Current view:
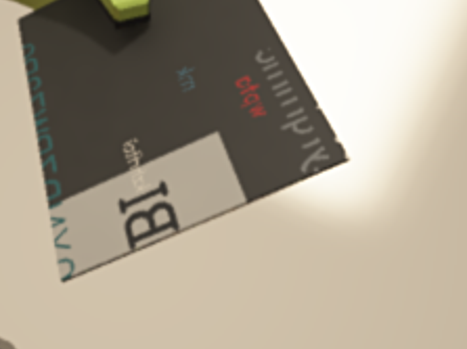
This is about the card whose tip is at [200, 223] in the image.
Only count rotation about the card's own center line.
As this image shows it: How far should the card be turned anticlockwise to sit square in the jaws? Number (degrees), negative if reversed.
-21
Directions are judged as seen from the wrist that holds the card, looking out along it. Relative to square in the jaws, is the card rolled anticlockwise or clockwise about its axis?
Clockwise
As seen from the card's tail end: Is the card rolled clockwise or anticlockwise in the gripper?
Clockwise
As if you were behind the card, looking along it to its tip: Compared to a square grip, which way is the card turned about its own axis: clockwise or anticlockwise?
Clockwise
